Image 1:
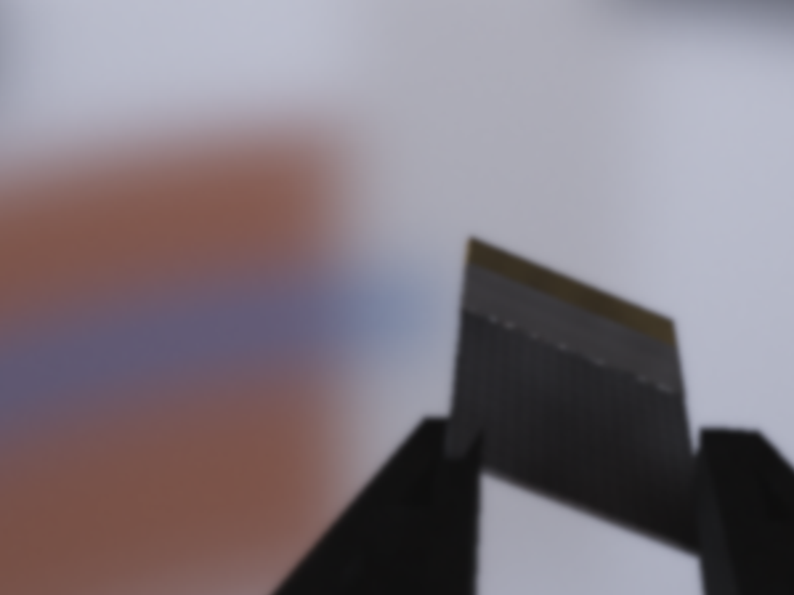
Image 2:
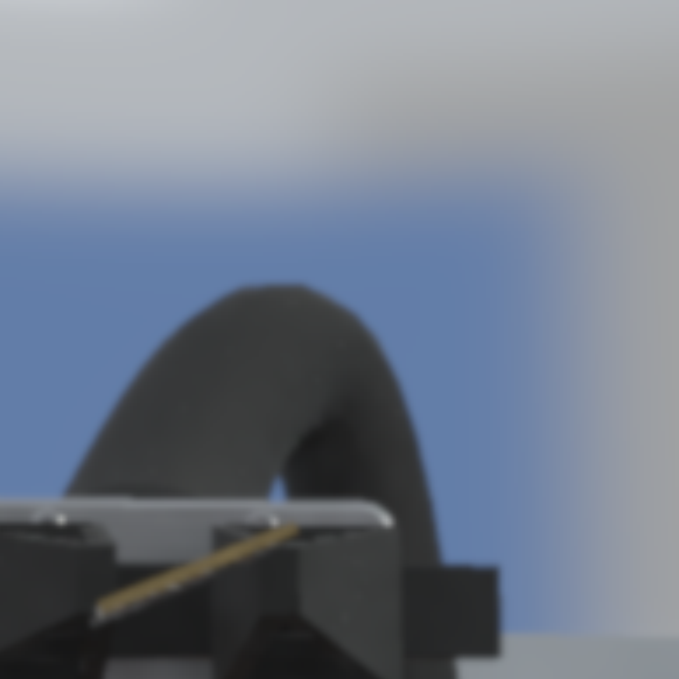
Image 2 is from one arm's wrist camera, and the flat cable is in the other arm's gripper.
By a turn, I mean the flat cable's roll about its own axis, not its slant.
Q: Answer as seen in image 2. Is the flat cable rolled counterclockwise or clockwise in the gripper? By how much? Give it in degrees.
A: 22.8° counterclockwise
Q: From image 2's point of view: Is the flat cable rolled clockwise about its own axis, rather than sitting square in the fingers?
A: No
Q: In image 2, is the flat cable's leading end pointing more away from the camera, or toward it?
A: Toward
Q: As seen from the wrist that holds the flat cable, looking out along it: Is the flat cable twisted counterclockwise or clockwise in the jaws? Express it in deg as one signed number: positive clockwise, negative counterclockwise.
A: 22.8
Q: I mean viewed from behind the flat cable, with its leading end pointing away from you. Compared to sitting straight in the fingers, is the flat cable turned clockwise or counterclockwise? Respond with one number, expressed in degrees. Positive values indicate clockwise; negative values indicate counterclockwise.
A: 22.8
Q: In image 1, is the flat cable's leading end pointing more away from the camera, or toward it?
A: Away
